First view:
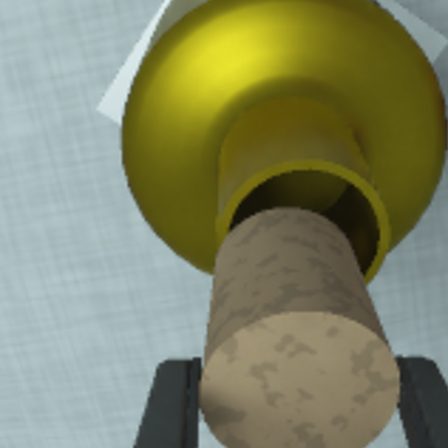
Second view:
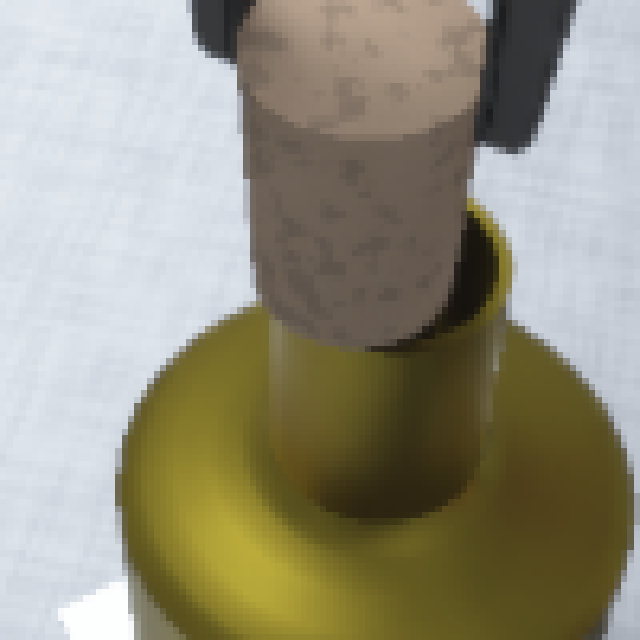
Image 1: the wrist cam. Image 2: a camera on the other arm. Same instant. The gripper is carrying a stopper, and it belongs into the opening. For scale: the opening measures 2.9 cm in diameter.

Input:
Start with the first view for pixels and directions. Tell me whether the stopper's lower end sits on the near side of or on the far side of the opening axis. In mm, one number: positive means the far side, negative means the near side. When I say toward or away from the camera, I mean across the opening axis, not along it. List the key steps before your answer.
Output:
The first view: leading end at (285, 271), opening at (304, 240)
The second view: leading end at (351, 270), opening at (391, 259)
Let g be the gap along the axis, d the offset away from the first view's camera, and s the offset to the right in the first view
s ≈ -4.4 mm
In the first view it looks 5.2 mm out along the axis: 0.45 g + 0.89 d + 0.03 s = 5.2
In the second view it looks -1.8 mm out along the axis: 0.67 g - 0.73 d - 0.13 s = -1.8
Solving: g = 1.9 mm, d = 5.0 mm
Final answer: 5.0
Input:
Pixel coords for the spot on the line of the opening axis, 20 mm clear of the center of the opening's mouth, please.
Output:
(313, 293)
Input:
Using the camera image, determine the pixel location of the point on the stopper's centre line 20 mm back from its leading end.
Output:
(292, 328)
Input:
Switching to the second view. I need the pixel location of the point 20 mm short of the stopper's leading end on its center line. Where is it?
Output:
(357, 163)
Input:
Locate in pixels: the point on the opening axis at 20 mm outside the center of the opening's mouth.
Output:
(401, 154)
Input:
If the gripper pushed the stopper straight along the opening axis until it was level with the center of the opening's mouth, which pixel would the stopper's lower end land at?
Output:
(351, 279)
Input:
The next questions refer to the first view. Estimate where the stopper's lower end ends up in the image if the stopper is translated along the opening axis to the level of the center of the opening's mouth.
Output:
(284, 267)
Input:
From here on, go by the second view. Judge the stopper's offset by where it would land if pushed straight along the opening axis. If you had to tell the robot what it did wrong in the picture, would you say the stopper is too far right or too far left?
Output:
I'd say it's too far left.
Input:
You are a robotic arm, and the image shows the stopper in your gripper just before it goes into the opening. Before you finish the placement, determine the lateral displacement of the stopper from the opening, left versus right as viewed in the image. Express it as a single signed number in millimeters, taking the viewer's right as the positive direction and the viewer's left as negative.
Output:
-5.3 mm
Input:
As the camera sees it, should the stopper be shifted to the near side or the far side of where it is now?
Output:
the far side
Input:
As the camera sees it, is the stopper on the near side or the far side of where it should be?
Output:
the near side
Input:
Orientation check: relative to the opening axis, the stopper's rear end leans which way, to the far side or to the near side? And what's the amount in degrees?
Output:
0°
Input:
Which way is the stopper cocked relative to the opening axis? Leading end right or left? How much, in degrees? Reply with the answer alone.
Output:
0°
